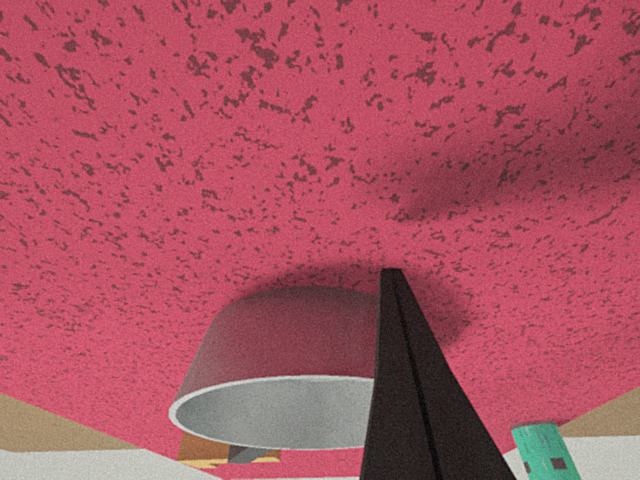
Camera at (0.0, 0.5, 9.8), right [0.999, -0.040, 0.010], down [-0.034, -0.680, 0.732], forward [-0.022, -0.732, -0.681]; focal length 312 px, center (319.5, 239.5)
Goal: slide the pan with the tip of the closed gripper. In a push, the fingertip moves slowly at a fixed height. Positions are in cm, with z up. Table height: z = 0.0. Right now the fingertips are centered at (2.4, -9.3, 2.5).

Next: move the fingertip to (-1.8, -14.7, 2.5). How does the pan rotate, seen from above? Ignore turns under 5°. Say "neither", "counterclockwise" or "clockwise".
counterclockwise

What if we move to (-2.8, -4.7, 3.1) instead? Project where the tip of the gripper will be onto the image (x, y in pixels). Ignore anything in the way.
(222, 194)

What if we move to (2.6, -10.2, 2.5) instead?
(393, 285)

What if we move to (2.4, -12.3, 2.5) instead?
(382, 311)

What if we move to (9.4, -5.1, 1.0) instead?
(622, 149)

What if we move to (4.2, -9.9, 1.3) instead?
(427, 257)

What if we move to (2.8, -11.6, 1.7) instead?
(389, 289)
